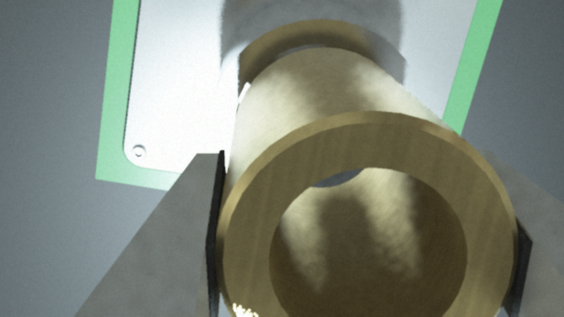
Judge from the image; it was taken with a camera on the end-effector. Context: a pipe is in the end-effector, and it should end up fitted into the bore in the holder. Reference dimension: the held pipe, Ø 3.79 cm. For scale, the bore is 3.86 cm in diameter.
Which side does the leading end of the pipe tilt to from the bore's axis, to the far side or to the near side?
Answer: Far side
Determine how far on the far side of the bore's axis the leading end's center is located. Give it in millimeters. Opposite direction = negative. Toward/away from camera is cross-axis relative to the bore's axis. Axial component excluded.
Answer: -1.6
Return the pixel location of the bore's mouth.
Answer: (317, 124)
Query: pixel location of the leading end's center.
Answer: (322, 134)
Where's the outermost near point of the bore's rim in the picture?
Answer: (296, 47)
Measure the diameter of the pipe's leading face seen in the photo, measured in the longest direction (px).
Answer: 176
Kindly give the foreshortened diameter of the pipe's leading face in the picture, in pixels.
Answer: 167
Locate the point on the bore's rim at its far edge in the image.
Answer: (336, 194)
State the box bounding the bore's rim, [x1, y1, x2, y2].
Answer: [235, 44, 399, 197]
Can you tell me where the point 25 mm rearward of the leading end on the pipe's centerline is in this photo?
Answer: (338, 180)
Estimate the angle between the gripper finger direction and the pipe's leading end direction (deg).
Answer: 9
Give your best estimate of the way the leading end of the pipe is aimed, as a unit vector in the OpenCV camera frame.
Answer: [0.00, -0.19, 0.98]
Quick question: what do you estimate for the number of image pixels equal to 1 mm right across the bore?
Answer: 4.3
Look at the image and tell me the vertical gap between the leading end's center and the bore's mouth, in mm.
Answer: 9.8
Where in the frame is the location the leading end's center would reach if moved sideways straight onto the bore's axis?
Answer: (322, 141)
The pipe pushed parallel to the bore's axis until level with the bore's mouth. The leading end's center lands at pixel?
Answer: (317, 117)
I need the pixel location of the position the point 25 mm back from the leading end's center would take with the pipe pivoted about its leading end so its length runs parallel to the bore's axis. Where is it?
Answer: (338, 193)
